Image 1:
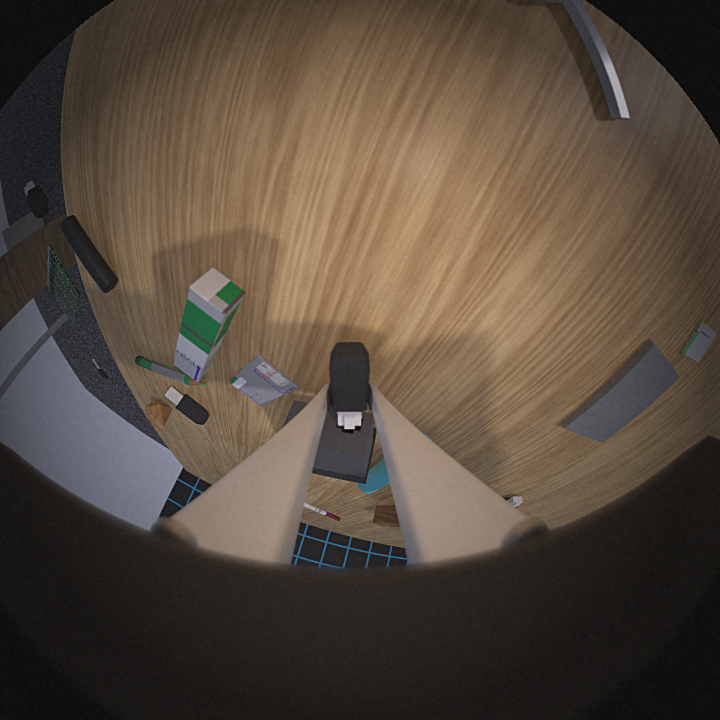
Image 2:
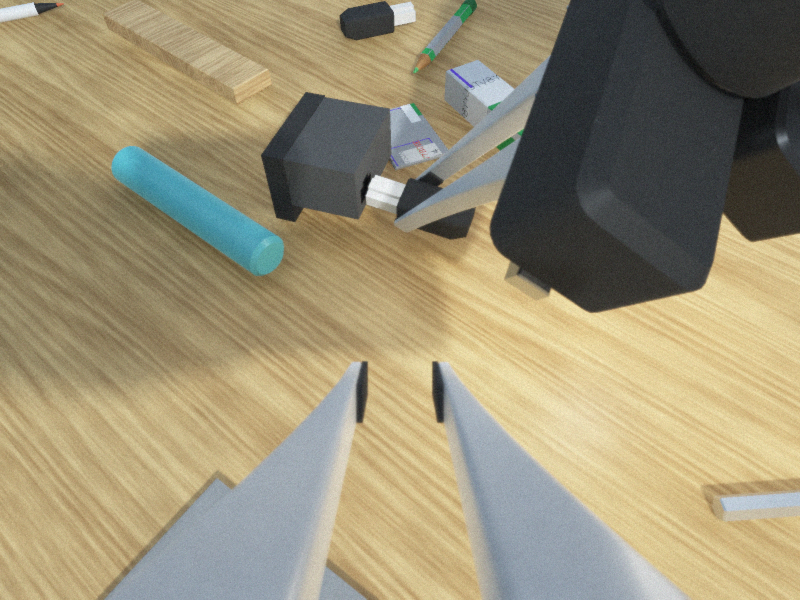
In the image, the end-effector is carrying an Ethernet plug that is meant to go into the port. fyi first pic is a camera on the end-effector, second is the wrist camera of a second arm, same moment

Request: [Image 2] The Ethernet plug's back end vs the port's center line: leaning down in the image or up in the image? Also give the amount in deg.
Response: Down, 5.9°
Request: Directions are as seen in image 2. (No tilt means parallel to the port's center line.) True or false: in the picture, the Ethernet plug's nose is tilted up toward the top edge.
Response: True
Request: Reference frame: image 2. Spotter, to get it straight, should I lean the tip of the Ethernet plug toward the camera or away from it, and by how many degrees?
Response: Away from the camera, 2.7°
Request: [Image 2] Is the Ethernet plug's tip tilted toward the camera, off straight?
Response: Yes.
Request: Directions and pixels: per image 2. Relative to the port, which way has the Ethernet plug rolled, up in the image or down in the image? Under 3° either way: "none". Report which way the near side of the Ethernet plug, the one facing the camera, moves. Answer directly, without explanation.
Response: Down
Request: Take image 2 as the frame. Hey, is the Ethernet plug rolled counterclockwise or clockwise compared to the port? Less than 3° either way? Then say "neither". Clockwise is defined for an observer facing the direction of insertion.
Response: Counterclockwise
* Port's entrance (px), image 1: (349, 423)
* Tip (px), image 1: (349, 420)
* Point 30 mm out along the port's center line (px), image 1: (345, 386)
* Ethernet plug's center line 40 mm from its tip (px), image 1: (349, 361)
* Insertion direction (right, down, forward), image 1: [0.06, 0.73, 0.68]
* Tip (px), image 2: (370, 189)
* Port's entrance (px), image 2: (365, 188)
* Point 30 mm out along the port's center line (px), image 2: (431, 202)
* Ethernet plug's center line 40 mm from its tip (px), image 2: (457, 217)
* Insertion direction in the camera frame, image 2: [-0.95, -0.23, 0.20]
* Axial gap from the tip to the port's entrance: 2.2 mm
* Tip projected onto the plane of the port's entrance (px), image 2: (365, 188)
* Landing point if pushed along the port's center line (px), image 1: (349, 422)
